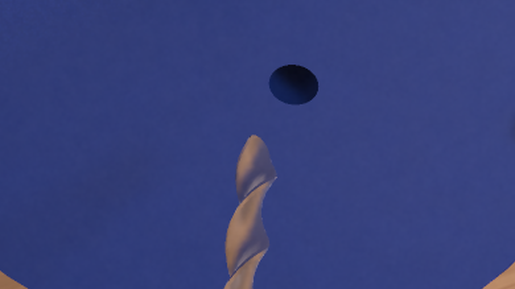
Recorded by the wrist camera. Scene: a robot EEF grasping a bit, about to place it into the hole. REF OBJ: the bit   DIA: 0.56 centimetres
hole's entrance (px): [293, 85]
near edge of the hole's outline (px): [296, 65]
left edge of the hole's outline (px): [269, 81]
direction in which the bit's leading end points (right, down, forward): [-0.07, -0.70, 0.71]
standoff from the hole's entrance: 21 mm
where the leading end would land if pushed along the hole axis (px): [269, 64]
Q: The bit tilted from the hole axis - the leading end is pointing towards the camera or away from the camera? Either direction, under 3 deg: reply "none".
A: none
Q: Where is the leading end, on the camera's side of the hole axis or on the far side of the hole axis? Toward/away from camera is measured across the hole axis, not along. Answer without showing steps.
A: camera's side
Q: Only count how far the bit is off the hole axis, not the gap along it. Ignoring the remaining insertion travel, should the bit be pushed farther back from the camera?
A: Yes.
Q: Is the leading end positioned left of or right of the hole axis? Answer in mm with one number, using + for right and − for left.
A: -4
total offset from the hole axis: 5 mm
